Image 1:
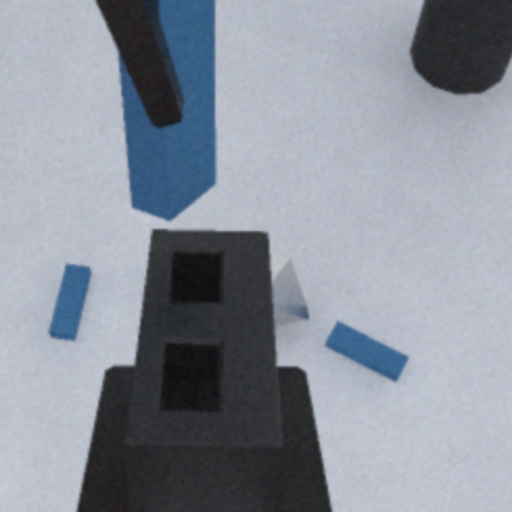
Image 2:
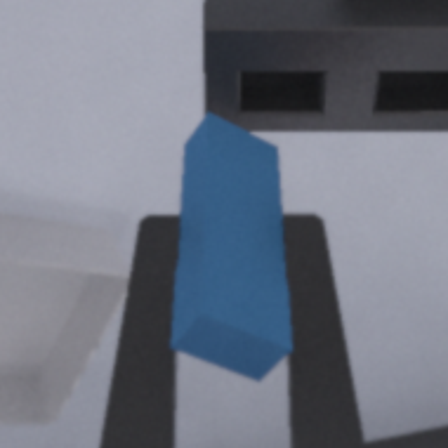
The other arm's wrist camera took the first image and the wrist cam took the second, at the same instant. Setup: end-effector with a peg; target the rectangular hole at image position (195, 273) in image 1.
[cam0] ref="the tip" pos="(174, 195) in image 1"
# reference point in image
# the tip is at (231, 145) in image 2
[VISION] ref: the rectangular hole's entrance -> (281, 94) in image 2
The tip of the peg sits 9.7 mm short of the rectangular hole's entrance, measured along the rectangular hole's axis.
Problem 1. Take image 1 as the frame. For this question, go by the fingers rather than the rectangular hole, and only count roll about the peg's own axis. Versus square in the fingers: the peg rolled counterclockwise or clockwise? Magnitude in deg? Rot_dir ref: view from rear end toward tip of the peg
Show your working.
Across its tip, its midline runs from (155, 189) to (193, 202)
Square in the fingers, that would run from (151, 195) to (197, 195)
So it's rolled about 32° clockwise
=> Clockwise, 32 degrees
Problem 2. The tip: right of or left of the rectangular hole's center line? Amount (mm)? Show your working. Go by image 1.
Tip at (174, 195), rectangular hole at (195, 273)
Gap along the axis ≈ 9.7 mm
Pushed straight in, it lands at (175, 243)
Its miss has a component of 19.6 px left
Scale that way ≈ 5.88 px/mm
Offset = 19.6 / 5.88 = 3.3 mm
=> Left, 3.3 mm
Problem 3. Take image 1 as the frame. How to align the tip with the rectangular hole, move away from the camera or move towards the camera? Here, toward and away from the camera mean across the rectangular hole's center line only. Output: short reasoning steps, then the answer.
Image 1: tip at (174, 195), rectangular hole at (195, 273)
Image 2: tip at (231, 145), rectangular hole at (281, 94)
Let g be the gap along the axis, d the offset away from image 1's camera, and s the offset to the right in image 1
s ≈ -3.3 mm
In image 1 it looks 13.0 mm out along the axis: 0.8 g + 0.61 d + 0.01 s = 13.0
In image 2 it looks -8.9 mm across the axis (right is positive): -1.0 d + 0.05 s = -8.9
Solving: g = 9.6 mm, d = 8.7 mm
=> Towards
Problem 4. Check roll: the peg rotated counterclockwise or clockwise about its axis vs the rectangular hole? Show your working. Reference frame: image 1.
Across its tip, its midline runs from (155, 189) to (193, 202)
Matched to the rectangular hole, that would run from (151, 195) to (197, 195)
So it's rolled about 32° clockwise
=> Clockwise
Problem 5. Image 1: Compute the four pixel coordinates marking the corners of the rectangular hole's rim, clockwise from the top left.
(173, 248), (220, 250), (219, 300), (168, 299)
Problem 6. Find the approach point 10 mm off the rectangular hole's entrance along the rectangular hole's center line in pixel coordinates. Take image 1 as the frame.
(195, 223)
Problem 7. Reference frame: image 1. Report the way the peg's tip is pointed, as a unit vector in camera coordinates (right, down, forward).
[0.00, 0.74, 0.67]
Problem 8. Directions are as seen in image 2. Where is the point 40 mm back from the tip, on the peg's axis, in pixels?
(231, 333)
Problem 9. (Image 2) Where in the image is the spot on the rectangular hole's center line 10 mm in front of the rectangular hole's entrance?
(284, 128)
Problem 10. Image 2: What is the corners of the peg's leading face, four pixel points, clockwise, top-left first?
(208, 111), (278, 146), (253, 177), (184, 144)
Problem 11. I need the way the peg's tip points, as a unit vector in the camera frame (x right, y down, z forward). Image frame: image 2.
[-0.03, -0.63, 0.78]
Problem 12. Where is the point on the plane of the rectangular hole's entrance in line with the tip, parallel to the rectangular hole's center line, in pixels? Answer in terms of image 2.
(231, 112)
